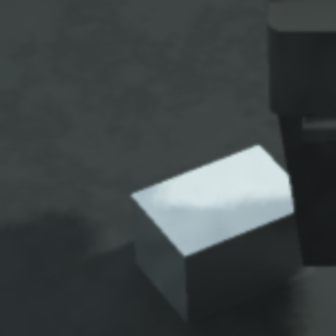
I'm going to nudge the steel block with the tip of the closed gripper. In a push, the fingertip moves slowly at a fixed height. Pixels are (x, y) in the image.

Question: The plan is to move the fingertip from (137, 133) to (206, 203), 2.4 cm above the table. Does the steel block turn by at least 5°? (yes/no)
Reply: no
